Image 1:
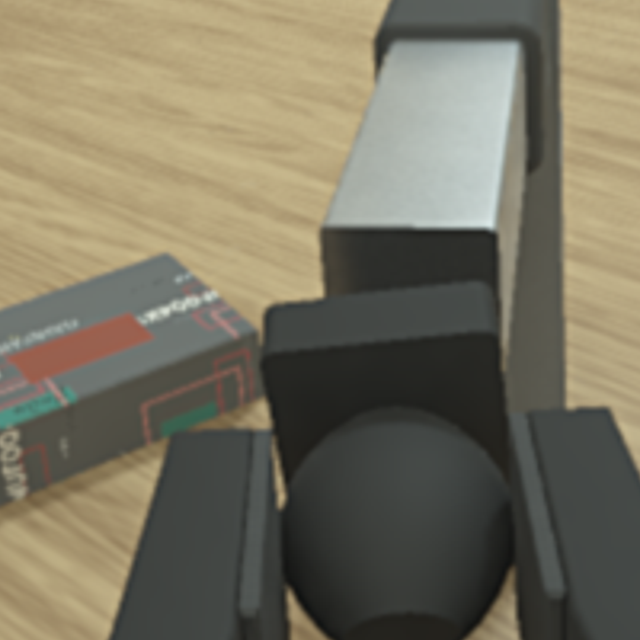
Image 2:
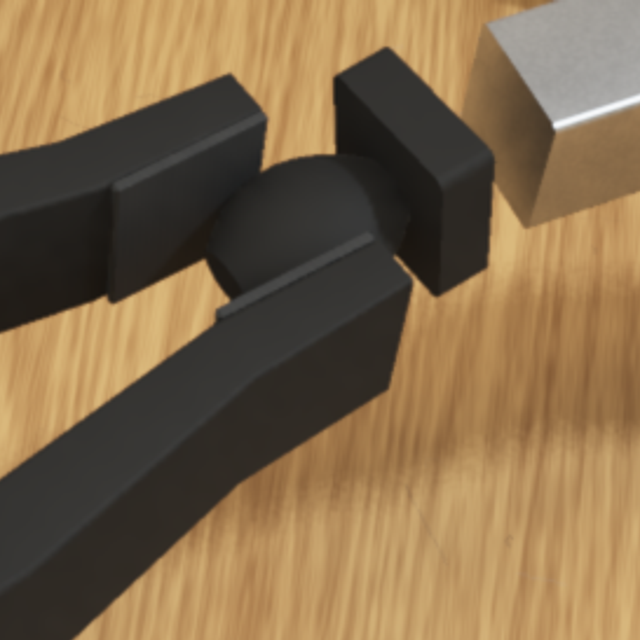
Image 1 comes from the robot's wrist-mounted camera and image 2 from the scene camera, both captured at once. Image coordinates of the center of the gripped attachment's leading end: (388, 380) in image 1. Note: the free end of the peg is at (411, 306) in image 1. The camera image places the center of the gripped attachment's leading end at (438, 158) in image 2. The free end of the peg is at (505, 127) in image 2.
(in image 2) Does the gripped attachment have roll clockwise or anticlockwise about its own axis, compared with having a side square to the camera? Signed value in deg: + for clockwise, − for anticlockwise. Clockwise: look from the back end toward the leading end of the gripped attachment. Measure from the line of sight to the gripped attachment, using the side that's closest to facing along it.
-34
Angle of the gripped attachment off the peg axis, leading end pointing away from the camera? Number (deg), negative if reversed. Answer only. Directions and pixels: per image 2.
0
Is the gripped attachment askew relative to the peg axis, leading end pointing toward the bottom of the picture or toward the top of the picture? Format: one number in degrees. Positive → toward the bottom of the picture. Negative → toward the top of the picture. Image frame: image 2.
-12
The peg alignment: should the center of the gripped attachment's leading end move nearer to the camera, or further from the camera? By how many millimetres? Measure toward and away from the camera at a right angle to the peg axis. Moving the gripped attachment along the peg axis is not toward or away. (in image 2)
Nearer, 4.7 mm
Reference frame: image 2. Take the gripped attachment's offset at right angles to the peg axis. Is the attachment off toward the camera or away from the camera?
away from the camera
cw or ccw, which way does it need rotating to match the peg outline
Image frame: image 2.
cw
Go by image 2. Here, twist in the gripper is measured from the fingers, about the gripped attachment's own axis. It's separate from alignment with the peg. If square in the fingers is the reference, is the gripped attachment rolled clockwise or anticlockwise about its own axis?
Anticlockwise
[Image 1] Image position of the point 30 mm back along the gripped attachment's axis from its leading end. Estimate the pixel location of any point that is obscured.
(400, 603)
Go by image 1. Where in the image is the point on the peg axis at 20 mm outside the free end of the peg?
(388, 410)
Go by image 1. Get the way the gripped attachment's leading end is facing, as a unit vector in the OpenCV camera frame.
[0.00, -0.45, 0.89]
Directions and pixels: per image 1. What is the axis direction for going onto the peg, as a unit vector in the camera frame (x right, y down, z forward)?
[0.17, -0.34, 0.92]
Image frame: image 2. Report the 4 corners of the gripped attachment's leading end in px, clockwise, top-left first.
(384, 39), (497, 154), (489, 273), (384, 162)
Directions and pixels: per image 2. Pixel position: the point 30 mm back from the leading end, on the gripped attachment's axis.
(252, 267)
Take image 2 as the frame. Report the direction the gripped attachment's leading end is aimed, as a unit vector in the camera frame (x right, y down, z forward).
[0.85, -0.51, 0.13]
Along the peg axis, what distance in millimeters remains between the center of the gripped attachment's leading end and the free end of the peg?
8.3 mm
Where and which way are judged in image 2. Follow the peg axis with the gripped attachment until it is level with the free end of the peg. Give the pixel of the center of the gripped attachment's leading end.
(492, 140)
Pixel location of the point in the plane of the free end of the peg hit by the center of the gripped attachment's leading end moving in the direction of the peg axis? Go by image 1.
(397, 339)
